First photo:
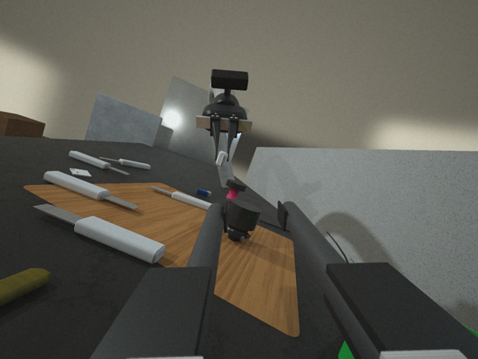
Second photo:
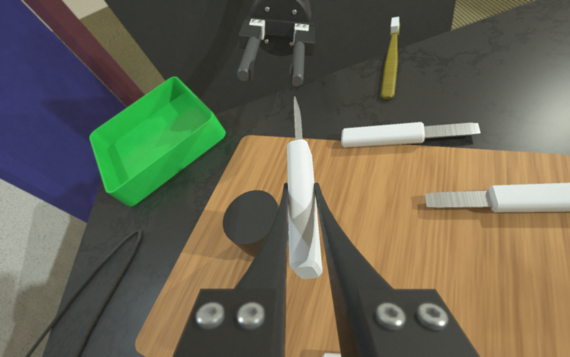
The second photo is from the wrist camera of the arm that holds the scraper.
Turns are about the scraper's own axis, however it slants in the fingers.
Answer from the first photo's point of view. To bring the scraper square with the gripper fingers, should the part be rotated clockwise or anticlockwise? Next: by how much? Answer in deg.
Anticlockwise, 16°
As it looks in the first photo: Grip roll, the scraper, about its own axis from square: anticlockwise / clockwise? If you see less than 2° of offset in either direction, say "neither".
Clockwise
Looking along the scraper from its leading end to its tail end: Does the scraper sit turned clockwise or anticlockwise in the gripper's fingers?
Clockwise
